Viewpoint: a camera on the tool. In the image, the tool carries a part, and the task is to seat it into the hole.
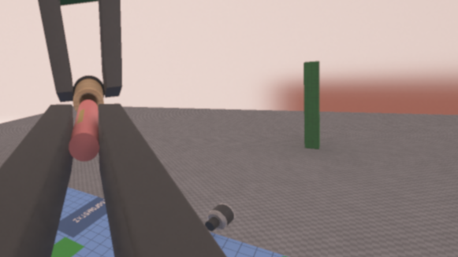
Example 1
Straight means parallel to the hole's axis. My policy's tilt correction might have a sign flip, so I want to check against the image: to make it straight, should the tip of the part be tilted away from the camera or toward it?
The tip should be tilted toward the camera.
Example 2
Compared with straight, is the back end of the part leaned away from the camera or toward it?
Toward the camera
